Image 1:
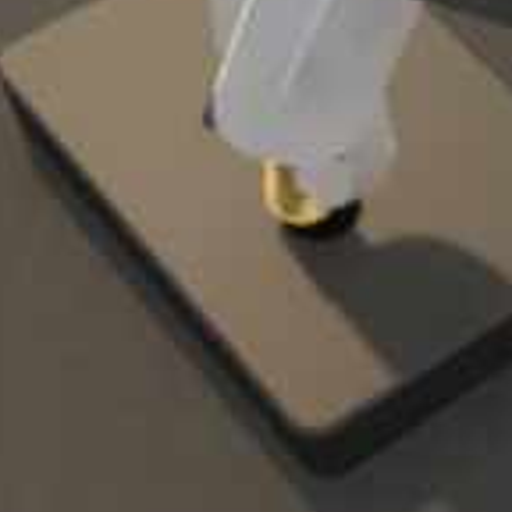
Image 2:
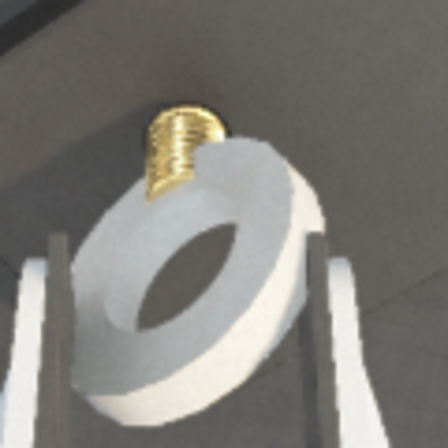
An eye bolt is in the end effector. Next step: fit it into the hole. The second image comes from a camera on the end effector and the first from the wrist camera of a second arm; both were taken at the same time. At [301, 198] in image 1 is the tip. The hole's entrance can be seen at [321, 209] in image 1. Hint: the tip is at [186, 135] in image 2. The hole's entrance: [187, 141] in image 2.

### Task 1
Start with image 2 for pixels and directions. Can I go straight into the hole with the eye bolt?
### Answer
Not yet. Tilt the eye bolt's rear end 3° to the left and 9° toward the viewer, pivoting on its tip. Shift the eye bolt 2 mm away from the viewer. Then guide it straight in.
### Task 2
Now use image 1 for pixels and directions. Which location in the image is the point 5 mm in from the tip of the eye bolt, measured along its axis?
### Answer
[301, 169]
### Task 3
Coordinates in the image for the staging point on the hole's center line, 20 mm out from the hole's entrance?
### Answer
[292, 93]
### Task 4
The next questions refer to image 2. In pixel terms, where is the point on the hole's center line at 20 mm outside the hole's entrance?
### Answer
[178, 255]
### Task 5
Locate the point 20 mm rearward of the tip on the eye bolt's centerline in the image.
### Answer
[185, 279]
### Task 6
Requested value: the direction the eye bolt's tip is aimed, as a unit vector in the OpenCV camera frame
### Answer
[0.00, -0.47, 0.88]
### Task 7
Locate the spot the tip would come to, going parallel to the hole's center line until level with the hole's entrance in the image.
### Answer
[187, 124]
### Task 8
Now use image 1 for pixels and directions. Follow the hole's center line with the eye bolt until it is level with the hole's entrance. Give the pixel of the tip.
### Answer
[304, 210]
